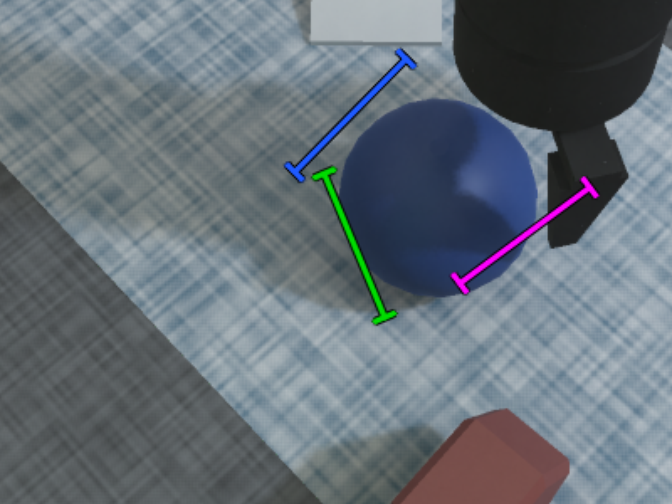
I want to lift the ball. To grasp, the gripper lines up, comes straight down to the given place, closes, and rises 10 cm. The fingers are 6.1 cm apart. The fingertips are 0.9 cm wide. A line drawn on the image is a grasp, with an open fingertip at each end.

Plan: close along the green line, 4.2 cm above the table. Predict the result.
It slips out as the fingers close.
